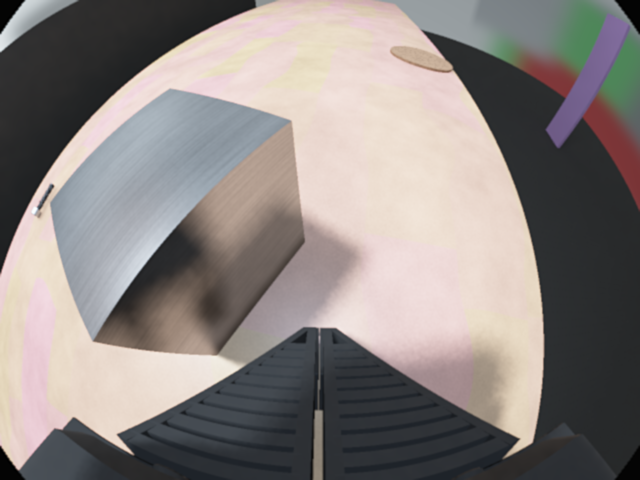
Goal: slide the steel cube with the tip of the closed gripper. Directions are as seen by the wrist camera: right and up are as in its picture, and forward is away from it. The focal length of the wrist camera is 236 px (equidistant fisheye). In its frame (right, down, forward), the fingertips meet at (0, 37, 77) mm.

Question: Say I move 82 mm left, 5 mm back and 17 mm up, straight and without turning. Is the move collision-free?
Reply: No.
